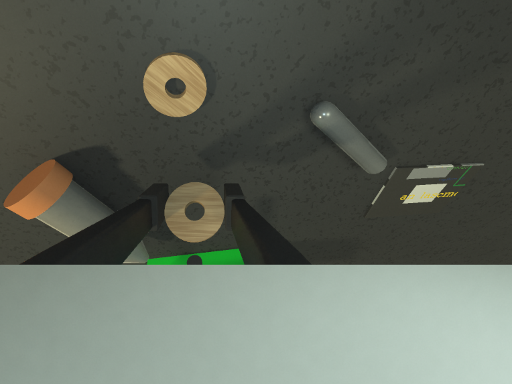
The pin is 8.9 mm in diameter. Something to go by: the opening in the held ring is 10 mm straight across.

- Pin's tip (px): (194, 262)
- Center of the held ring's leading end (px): (195, 212)
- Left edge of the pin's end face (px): (186, 263)
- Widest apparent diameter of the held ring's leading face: 58 px
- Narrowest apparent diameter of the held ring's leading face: 57 px
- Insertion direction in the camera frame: [0.03, 0.76, 0.65]
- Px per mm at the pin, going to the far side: 1.6
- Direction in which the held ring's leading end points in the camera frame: [-0.03, 0.35, 0.93]
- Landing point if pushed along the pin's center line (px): (200, 249)
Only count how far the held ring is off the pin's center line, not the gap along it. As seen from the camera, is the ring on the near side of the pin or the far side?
far
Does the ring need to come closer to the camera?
Yes.
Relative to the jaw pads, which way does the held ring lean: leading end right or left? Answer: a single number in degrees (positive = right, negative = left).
-2
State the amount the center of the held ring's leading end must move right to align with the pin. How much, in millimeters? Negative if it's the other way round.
-4.3
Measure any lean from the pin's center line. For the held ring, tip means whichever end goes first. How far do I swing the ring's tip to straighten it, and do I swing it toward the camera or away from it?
29°, toward the camera
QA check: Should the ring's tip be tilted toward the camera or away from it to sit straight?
The tip should be tilted 29° toward the camera.
